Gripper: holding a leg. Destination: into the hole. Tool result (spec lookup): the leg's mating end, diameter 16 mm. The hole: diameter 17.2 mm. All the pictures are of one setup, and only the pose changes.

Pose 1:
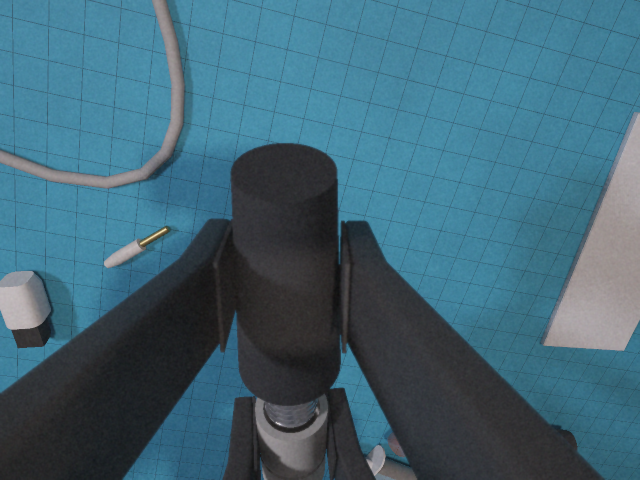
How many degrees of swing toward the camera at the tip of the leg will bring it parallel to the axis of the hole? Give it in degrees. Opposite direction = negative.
0
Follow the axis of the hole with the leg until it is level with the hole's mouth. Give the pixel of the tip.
(291, 407)
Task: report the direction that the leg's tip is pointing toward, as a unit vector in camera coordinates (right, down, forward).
[-0.03, 0.76, 0.65]
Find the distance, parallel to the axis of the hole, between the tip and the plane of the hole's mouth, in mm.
2 mm

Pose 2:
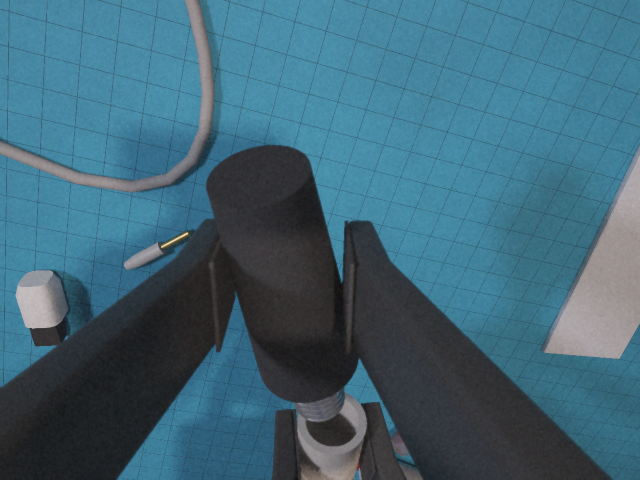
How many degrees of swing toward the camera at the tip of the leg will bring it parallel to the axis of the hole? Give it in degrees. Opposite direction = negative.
+2
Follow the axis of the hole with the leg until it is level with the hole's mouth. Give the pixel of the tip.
(317, 419)
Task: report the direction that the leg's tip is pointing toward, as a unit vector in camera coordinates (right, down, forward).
[0.14, 0.74, 0.66]
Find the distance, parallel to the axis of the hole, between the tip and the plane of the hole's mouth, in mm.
12 mm

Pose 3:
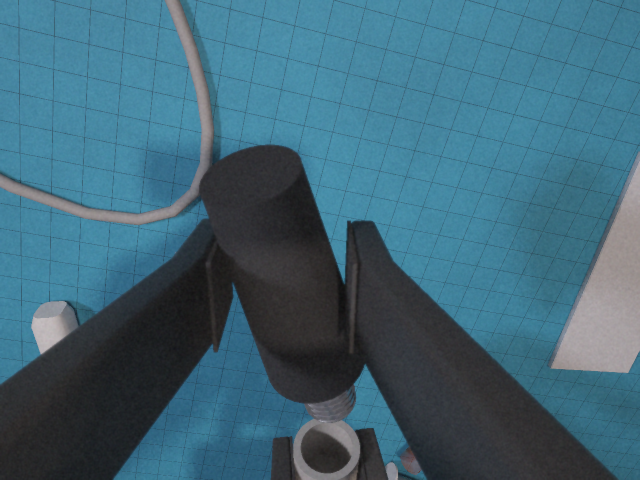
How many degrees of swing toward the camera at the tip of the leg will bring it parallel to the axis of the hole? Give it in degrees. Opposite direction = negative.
+2
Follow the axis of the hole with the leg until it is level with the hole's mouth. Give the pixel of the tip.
(328, 442)
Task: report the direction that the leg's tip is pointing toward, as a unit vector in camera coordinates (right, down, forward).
[0.20, 0.74, 0.64]
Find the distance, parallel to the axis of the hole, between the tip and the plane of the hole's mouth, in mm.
26 mm

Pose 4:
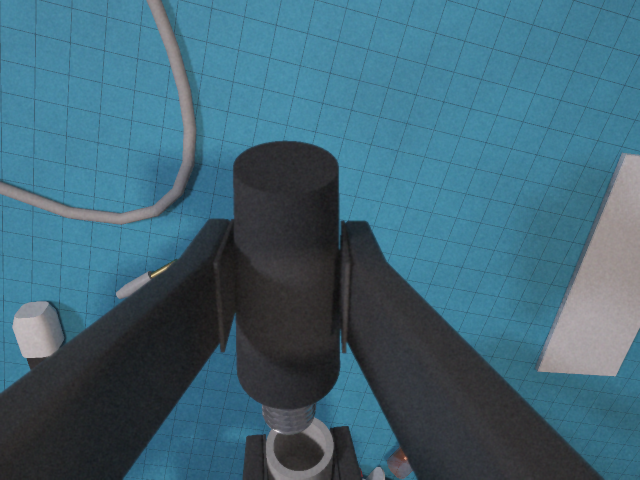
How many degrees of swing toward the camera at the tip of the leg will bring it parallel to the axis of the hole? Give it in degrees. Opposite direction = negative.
-2
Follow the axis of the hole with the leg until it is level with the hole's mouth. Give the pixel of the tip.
(290, 450)
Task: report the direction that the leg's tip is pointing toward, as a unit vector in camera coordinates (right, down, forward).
[-0.03, 0.79, 0.61]
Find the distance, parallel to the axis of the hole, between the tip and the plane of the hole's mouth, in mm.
22 mm

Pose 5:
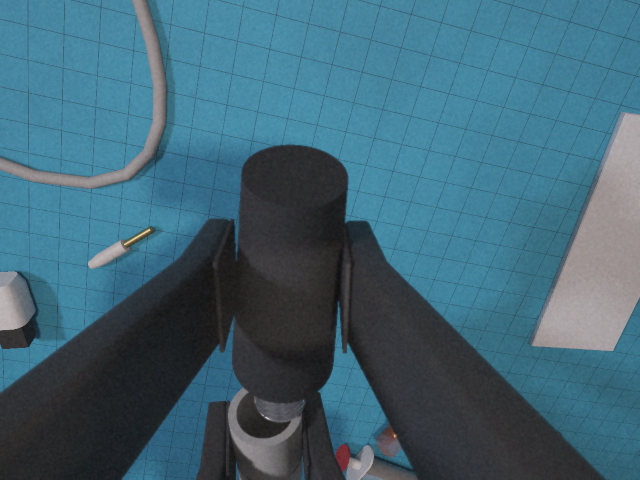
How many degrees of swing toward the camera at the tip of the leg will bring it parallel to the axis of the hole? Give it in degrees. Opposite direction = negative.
+2
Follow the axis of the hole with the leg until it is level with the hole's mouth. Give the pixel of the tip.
(280, 402)
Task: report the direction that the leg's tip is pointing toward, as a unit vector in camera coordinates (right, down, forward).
[-0.09, 0.74, 0.67]
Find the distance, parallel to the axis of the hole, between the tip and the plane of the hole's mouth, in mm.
2 mm

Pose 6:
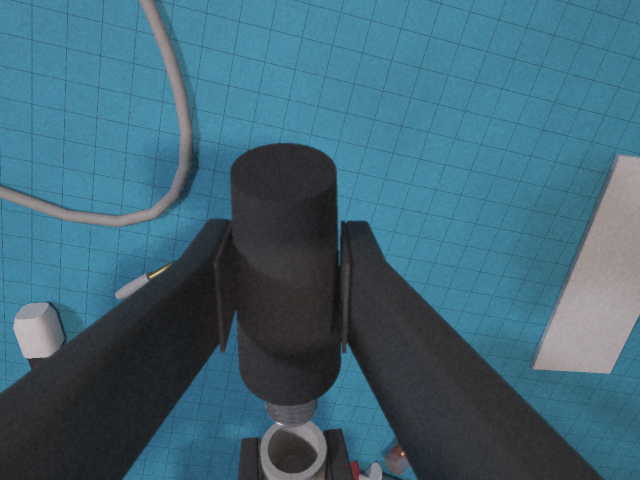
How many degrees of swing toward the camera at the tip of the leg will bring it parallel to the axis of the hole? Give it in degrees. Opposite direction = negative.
0
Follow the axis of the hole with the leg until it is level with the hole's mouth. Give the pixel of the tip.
(293, 447)
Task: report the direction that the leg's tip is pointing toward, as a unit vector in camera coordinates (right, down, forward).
[-0.02, 0.76, 0.65]
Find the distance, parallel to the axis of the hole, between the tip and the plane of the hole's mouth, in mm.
27 mm

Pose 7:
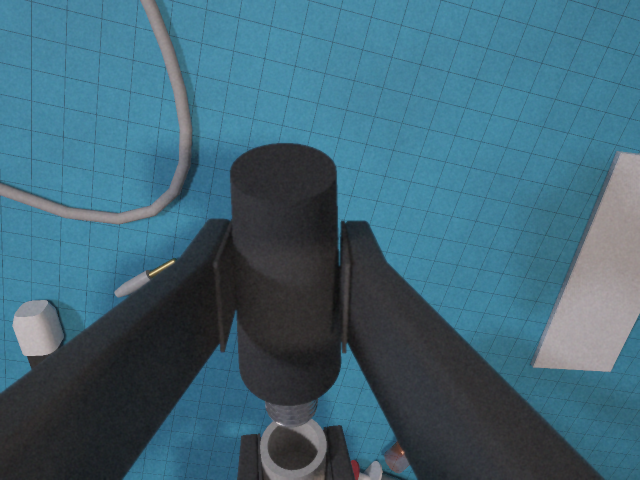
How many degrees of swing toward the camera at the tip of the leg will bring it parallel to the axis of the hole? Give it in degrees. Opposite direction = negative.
0
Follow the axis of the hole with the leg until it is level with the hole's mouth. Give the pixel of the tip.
(293, 445)
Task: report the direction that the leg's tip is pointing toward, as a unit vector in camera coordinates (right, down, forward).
[-0.02, 0.76, 0.65]
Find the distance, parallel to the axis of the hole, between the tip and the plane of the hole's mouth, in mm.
25 mm

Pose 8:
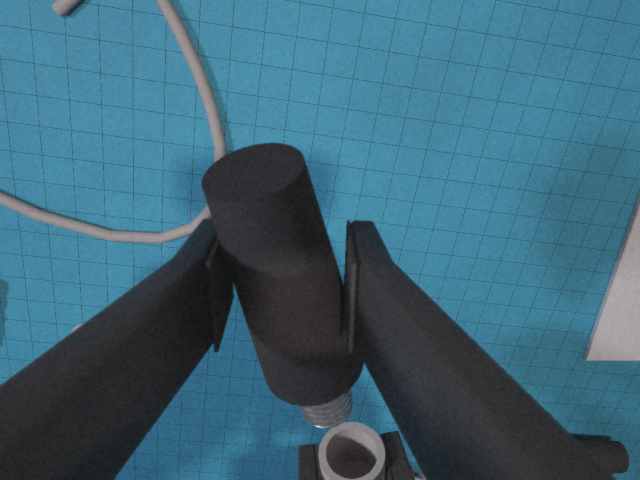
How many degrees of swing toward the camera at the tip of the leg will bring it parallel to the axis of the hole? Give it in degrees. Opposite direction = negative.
-1
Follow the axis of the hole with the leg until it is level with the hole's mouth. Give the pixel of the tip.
(333, 452)
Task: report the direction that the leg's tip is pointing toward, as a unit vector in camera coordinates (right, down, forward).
[0.18, 0.76, 0.62]
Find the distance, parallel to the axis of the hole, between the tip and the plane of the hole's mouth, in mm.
28 mm
